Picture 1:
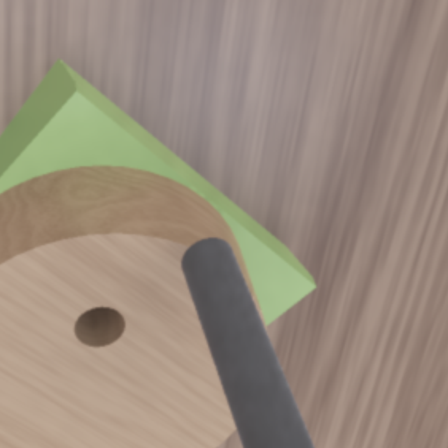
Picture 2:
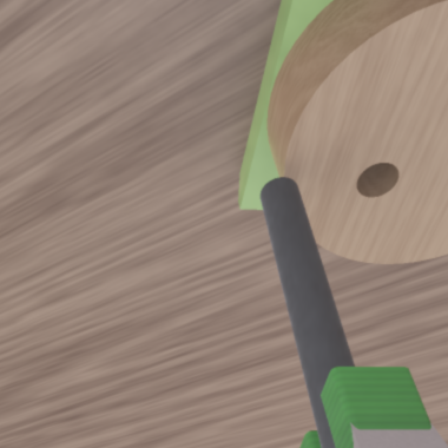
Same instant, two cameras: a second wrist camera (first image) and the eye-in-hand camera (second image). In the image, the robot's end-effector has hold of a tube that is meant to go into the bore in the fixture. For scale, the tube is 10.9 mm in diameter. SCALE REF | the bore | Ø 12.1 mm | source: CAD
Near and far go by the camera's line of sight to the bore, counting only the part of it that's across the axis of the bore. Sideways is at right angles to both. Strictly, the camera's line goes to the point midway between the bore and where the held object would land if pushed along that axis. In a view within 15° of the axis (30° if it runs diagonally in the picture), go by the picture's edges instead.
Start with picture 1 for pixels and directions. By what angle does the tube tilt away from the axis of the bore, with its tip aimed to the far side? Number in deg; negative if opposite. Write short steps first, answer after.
Tip at [207, 259]
50 mm back along its center line: [267, 421]
If it were straight, that would be at [256, 424]
The difference has a component of 0.4 px to the near side
At about 3.9 px/mm, that's 0.4 / 3.9 = 0.1 mm
Its rear end leans asin(0.1 / 50) = 0° that way
So: 0
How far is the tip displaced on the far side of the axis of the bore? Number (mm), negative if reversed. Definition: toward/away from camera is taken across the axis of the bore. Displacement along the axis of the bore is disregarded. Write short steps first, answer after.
Picture 1: tip at [207, 259], bore at [99, 327]
Picture 2: tip at [279, 193], bore at [377, 180]
Let g be the gap along the axis, d the offset away from picture 1's camera, and s the offset to the right in picture 1
s ≈ 25.9 mm
In picture 1 it looks -9.8 mm out along the axis: 0.63 g + 0.77 d - 0.07 s = -9.8
In picture 2 it looks -9.6 mm out along the axis: 0.64 g - 0.23 d - 0.73 s = -9.6
Solving: g = 8.4 mm, d = -17.2 mm
So: -17.2
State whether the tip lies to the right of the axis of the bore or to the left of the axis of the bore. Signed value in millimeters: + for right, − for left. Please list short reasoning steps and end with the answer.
Tip at [207, 259], bore at [99, 327]
Gap along the axis ≈ 8.5 mm
Pushed straight in, it lands at [200, 237]
Its miss has a component of 117.5 px right
Scale that way ≈ 4.54 px/mm
Offset = 117.5 / 4.54 = 25.9 mm
So: 25.9
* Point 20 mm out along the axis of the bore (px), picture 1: [108, 383]
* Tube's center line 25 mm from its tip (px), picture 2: [294, 247]
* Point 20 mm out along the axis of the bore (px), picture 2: [397, 221]
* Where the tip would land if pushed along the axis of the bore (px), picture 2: [273, 176]
